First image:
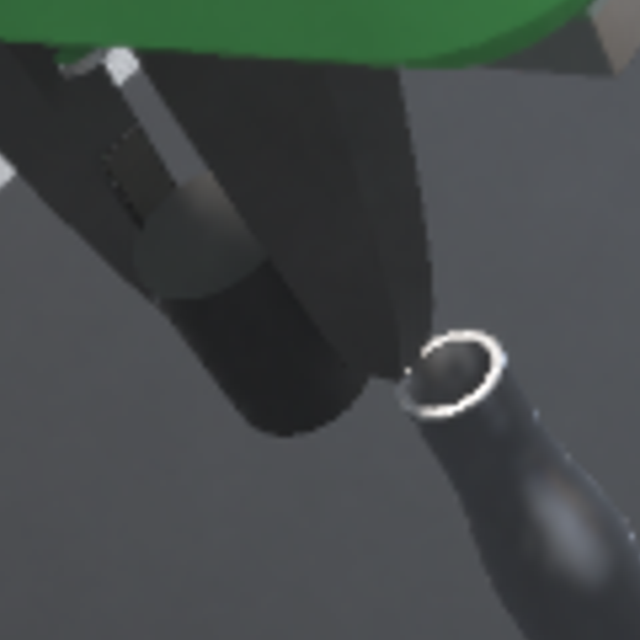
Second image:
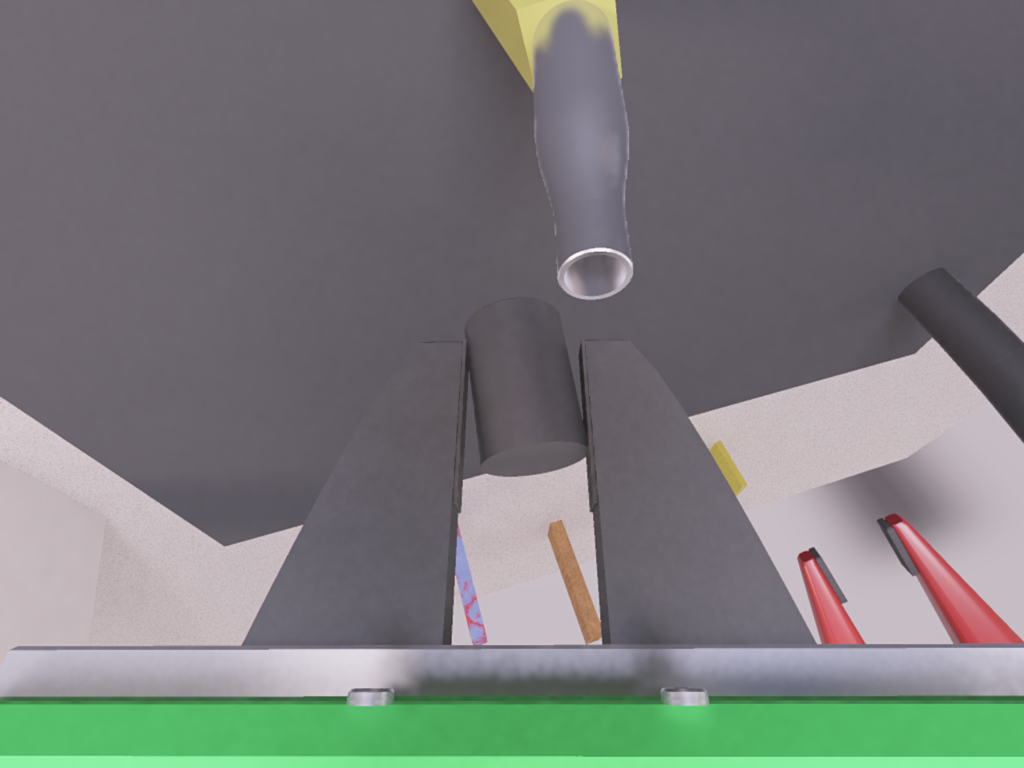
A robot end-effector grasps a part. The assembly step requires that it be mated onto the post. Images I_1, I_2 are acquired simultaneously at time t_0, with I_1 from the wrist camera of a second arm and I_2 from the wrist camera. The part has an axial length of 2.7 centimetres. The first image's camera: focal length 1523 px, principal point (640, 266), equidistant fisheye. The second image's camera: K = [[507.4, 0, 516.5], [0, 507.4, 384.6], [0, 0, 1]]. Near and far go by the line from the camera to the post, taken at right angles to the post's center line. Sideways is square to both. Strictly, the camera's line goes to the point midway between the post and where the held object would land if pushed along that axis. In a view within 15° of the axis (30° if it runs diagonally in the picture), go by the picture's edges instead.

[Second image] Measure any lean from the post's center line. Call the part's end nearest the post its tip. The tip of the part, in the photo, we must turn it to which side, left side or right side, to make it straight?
right

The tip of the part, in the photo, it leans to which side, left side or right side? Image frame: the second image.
left

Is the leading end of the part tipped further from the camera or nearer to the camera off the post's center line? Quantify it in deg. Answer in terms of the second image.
Nearer, 5°

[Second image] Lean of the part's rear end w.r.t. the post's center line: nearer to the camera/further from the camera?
Further

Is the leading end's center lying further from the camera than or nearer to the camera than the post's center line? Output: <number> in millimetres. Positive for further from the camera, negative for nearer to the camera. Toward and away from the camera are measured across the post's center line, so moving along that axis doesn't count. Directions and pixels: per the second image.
6.7
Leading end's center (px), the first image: (303, 372)
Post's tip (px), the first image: (448, 372)
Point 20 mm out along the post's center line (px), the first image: (377, 251)
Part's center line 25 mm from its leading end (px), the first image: (215, 239)
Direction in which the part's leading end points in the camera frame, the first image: [0.22, 0.61, 0.76]
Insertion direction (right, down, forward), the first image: [0.31, 0.70, 0.65]
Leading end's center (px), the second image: (512, 325)
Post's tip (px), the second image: (595, 276)
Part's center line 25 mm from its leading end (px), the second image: (533, 452)
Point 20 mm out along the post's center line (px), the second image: (604, 373)
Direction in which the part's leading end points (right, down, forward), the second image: [-0.15, -0.90, 0.42]
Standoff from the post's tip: 4.7 mm
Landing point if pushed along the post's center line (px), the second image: (512, 305)
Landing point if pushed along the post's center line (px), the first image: (321, 398)
